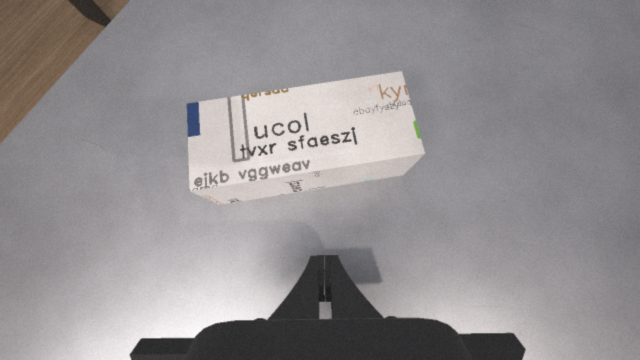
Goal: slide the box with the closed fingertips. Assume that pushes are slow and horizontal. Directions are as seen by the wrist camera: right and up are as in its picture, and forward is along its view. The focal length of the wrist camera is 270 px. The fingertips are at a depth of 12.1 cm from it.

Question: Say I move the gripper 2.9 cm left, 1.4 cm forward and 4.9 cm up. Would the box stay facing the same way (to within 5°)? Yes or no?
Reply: No

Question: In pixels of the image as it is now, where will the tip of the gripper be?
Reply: (266, 154)

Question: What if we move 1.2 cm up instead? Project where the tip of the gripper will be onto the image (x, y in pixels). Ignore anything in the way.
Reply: (323, 234)

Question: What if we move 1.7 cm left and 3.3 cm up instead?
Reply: (286, 189)
